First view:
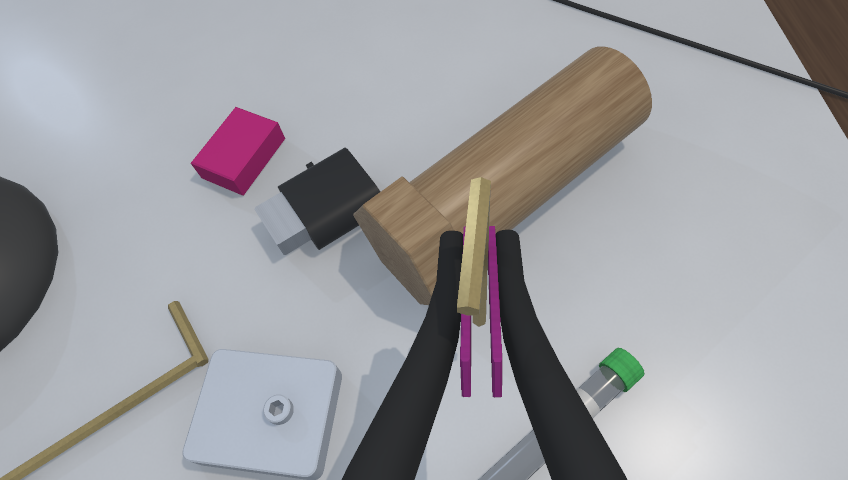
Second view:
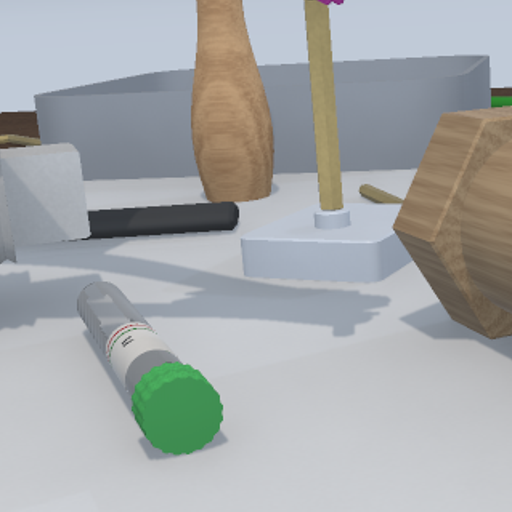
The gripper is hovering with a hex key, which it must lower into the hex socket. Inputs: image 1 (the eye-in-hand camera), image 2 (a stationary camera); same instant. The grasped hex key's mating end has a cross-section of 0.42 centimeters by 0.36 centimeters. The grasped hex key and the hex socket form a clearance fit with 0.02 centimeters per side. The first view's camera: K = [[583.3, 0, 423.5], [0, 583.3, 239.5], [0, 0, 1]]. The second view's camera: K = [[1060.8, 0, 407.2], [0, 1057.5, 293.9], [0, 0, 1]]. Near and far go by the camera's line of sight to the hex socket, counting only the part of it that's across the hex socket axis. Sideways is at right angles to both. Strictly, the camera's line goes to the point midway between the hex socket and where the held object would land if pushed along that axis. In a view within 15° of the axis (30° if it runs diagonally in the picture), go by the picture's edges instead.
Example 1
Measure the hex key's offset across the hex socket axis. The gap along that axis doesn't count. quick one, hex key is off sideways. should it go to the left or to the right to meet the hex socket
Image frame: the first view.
to the left
